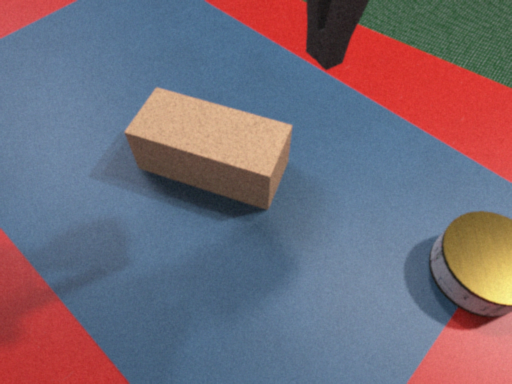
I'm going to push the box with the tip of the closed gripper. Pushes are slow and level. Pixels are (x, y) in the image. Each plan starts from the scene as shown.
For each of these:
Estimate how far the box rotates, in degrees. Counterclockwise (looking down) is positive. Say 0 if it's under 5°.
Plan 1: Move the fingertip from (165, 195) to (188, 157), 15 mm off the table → -23
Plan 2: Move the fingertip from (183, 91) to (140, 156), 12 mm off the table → 39
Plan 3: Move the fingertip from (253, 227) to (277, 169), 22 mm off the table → 27
